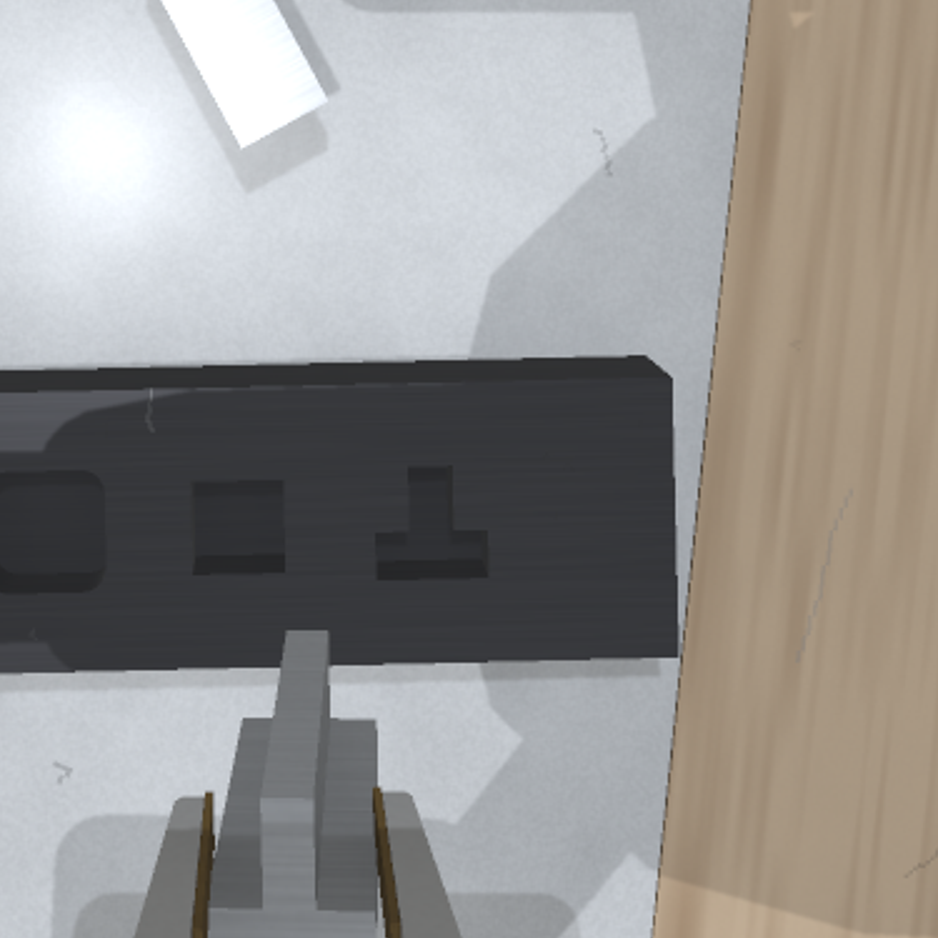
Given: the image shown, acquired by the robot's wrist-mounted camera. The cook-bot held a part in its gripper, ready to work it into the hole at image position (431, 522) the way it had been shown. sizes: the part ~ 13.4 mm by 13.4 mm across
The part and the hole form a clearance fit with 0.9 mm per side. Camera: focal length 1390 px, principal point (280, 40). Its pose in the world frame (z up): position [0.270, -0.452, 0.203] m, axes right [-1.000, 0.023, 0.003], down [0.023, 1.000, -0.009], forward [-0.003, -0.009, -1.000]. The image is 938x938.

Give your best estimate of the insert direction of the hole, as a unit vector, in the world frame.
[0.00, 0.00, -1.00]
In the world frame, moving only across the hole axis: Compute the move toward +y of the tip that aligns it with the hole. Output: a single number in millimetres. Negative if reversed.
0
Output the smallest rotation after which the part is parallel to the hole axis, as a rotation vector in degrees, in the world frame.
[1, -4, 0]
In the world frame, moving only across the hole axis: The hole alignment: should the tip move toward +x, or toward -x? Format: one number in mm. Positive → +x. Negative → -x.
-18
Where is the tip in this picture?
(309, 697)
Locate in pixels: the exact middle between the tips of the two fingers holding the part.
(293, 816)
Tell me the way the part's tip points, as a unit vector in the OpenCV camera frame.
[0.07, -0.01, 1.00]
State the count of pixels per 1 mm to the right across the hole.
7.4
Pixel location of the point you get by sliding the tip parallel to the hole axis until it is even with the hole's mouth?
(300, 527)
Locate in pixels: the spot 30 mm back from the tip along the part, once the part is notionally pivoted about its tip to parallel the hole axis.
(318, 874)
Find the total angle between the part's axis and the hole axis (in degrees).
4 degrees
